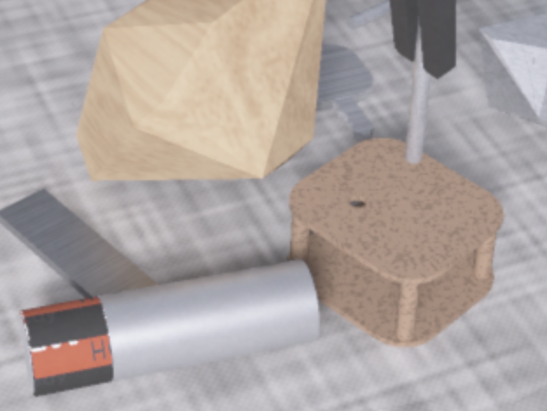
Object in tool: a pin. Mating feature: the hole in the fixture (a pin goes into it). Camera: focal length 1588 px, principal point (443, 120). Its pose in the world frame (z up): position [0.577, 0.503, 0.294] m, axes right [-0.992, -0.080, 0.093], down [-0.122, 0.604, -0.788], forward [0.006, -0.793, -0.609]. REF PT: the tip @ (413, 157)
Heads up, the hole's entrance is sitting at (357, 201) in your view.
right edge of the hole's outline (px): (367, 202)
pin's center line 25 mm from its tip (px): (421, 81)
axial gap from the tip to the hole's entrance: 7.1 mm
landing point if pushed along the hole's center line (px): (411, 178)

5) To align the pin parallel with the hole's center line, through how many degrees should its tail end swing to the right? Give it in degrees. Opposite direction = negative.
0

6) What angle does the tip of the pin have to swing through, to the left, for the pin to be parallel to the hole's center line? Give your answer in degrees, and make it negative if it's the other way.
0

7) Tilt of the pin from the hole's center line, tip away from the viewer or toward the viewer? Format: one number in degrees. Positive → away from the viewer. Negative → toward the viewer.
0

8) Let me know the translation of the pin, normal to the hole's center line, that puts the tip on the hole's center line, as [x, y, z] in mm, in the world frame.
[12.8, 11.9, 0.0]

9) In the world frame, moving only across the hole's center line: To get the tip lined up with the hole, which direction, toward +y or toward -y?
+y

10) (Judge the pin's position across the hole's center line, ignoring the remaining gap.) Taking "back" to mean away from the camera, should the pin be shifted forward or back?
forward

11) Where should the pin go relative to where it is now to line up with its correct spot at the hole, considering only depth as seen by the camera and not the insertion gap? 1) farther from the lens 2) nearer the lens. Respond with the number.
2

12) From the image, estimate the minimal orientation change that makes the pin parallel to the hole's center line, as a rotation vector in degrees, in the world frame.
[0, 0, 0]
